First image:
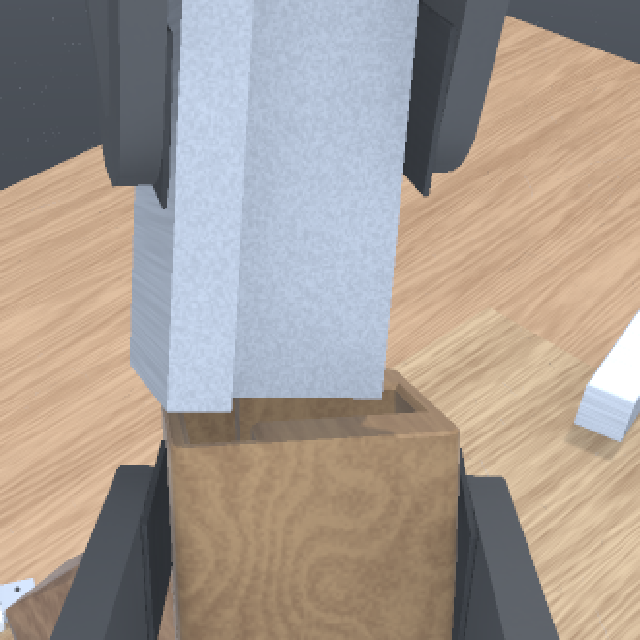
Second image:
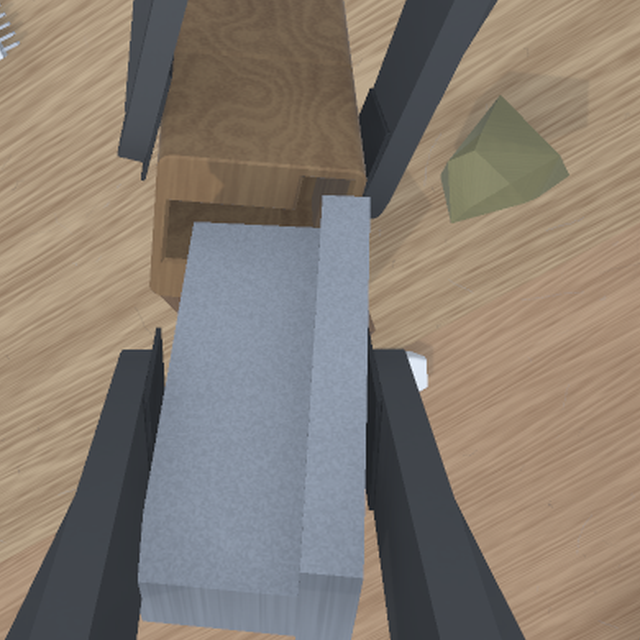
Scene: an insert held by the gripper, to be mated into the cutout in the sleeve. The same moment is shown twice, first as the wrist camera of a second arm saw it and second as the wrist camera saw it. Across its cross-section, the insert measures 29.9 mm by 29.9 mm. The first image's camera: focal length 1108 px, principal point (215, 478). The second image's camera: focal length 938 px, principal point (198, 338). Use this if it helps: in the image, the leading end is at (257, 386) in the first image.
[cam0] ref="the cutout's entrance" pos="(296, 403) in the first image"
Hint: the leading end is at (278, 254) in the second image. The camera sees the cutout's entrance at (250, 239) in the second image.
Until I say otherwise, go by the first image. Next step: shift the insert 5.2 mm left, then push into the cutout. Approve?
Not yet. That move goes the wrong way. Swing the insert's rear end 5 degrees left and 2 degrees closer to the camera, pivoting on its leading end. Roll it 8 degrees clockwise, as seen from its rear end. Move the insert 5.2 mm right. Then slide it straight in.

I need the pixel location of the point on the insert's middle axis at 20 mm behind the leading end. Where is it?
(266, 233)

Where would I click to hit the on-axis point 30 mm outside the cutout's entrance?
(291, 171)

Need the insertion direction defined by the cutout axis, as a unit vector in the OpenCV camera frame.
[0.04, 0.95, 0.32]

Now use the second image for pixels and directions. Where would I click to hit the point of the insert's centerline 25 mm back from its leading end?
(267, 366)

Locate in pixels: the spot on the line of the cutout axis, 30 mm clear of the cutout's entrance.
(252, 372)

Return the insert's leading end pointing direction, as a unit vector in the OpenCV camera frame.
[0.12, -0.79, 0.60]

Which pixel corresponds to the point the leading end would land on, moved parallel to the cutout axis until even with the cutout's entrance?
(278, 244)

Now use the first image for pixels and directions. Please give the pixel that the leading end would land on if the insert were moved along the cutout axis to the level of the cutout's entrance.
(257, 404)

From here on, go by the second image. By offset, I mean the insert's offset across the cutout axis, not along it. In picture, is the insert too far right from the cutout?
Yes

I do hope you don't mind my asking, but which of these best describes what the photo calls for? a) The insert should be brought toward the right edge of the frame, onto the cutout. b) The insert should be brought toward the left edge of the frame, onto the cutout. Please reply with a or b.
b
